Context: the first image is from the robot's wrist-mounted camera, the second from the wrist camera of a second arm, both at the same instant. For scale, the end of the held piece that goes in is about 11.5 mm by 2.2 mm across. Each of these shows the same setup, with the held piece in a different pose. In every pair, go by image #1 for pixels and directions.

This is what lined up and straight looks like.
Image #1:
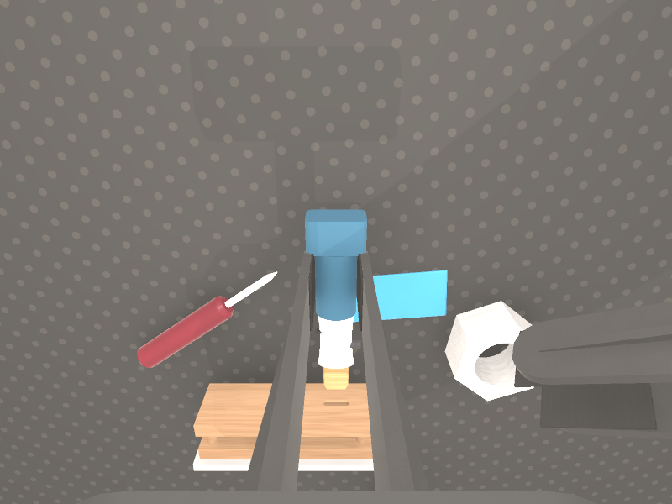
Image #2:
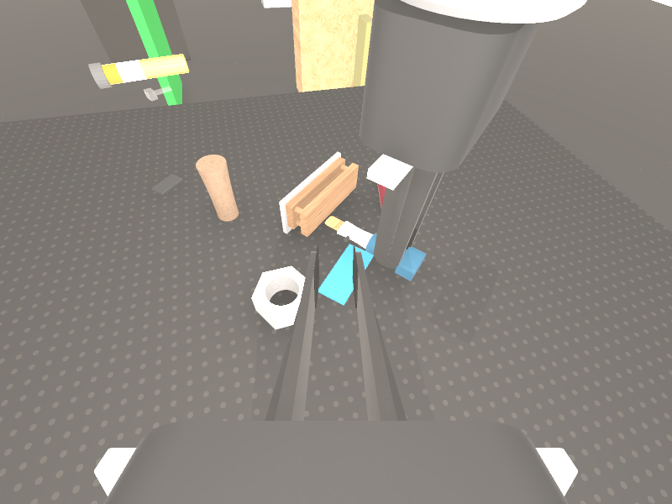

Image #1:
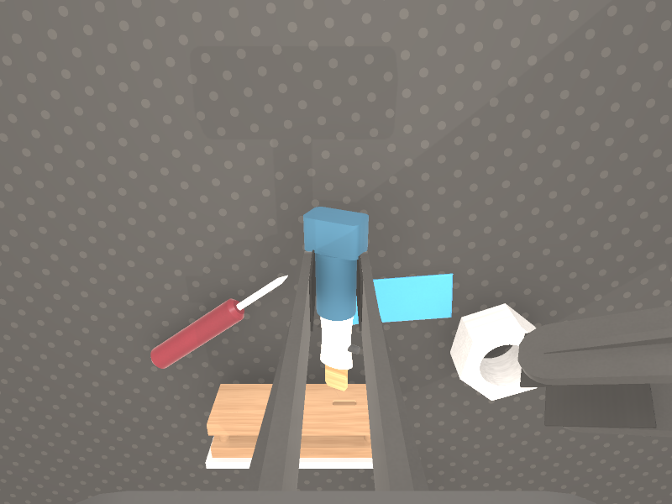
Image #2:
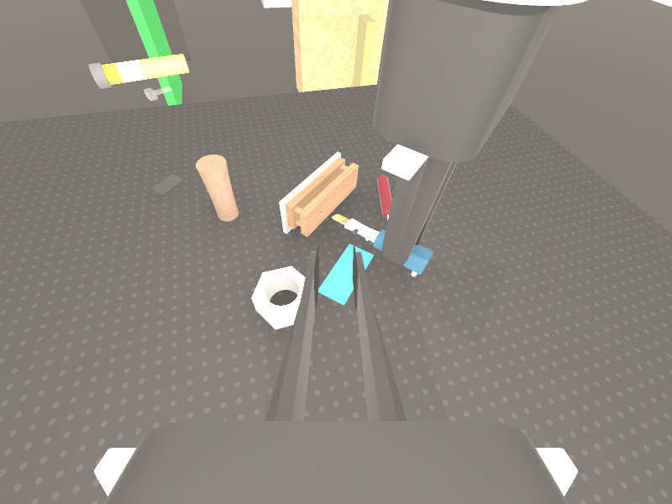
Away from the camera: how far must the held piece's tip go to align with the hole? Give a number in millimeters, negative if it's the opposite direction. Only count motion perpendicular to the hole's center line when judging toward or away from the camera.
3.8
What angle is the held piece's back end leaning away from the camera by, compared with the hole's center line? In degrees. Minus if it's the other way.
-1
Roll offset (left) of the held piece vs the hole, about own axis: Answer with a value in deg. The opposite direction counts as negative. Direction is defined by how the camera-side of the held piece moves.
25
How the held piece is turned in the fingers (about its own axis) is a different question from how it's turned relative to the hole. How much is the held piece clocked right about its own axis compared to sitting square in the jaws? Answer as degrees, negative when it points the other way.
-25
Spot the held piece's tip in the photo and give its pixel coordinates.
[336, 387]
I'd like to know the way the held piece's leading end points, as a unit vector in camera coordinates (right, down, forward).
[0.00, 0.90, 0.43]

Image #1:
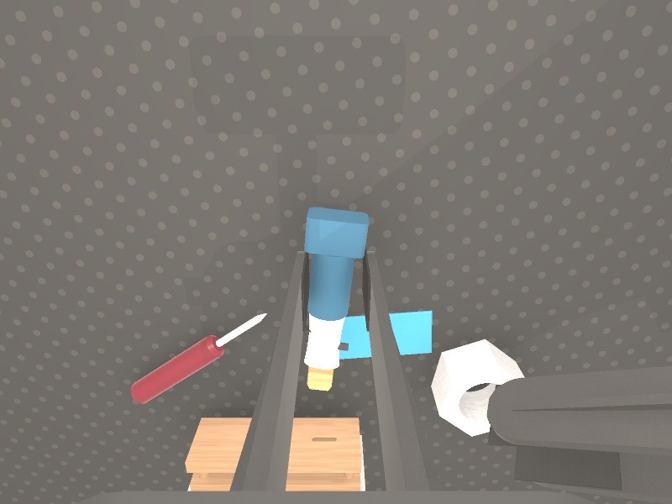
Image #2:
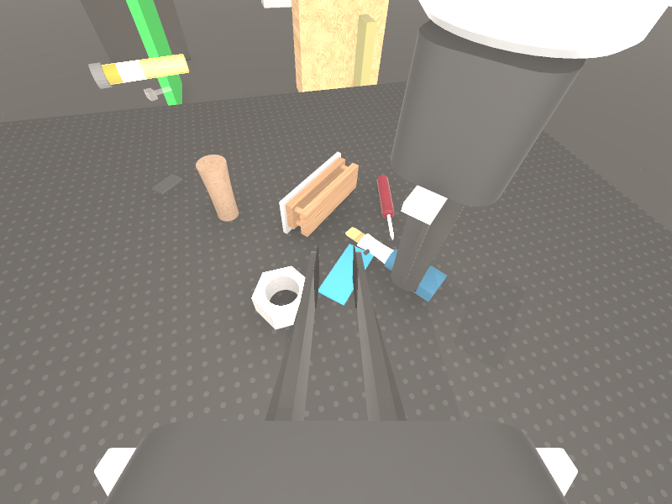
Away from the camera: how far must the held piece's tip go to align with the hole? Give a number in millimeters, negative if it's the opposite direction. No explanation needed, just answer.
-2.5
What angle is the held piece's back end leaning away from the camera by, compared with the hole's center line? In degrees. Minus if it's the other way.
0
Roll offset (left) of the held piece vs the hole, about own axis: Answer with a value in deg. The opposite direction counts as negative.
2
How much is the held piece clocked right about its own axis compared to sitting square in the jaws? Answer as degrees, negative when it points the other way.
-2
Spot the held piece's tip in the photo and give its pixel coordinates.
[318, 388]
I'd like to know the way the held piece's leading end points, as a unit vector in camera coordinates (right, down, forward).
[-0.10, 0.91, 0.41]

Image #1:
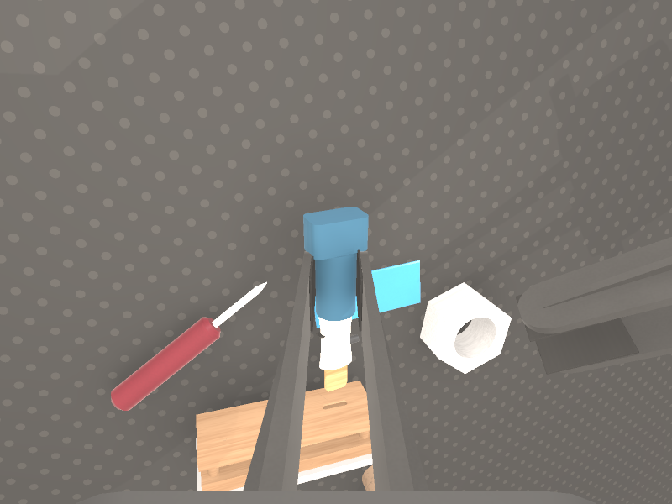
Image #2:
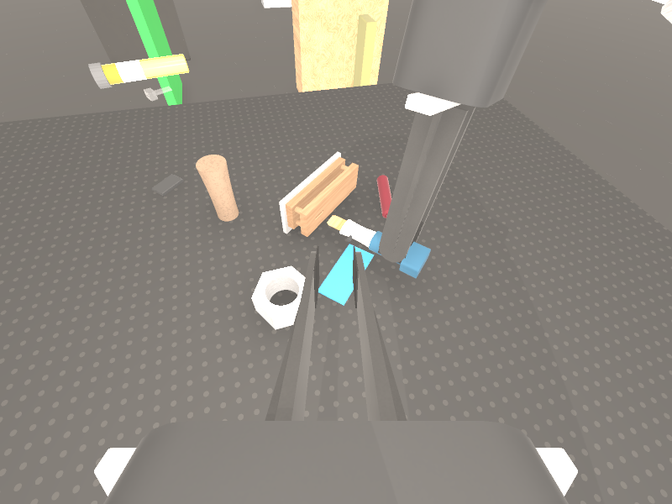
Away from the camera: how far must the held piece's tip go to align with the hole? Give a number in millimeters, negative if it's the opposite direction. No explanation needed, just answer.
1.7
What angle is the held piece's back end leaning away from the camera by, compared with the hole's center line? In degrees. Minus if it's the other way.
-3
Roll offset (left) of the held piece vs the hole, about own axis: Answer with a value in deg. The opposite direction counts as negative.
-8
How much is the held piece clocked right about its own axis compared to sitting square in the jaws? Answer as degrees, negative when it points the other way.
25
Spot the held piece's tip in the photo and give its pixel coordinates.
[335, 388]
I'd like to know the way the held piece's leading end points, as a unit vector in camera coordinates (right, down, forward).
[0.00, 0.91, 0.42]
